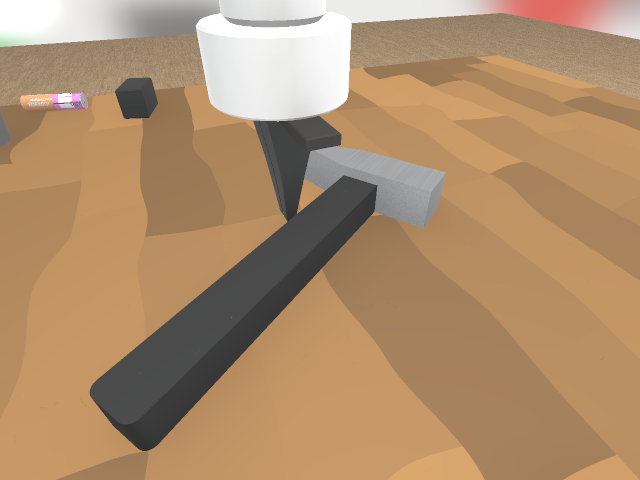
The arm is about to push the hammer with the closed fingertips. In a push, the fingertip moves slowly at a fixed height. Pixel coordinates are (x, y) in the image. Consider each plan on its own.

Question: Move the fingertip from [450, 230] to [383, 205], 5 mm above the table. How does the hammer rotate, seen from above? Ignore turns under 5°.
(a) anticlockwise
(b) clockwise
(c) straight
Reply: c

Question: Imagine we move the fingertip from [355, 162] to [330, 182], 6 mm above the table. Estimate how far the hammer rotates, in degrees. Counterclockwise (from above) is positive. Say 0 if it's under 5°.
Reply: 25

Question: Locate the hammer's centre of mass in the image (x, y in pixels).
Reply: [366, 188]

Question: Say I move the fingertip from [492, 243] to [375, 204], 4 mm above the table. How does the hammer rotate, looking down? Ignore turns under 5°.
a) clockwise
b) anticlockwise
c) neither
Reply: c
